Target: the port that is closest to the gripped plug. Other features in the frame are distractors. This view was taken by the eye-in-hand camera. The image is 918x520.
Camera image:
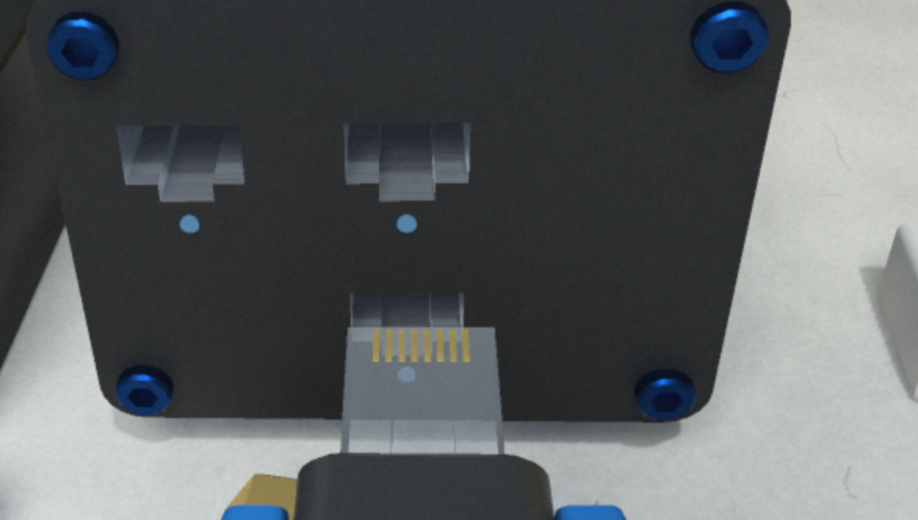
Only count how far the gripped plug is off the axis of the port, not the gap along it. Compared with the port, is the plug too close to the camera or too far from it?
Too far
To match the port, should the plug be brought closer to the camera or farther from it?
Closer
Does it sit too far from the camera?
Yes.
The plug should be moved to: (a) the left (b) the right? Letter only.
a
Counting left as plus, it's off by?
-0.8 mm
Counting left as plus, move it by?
0.8 mm
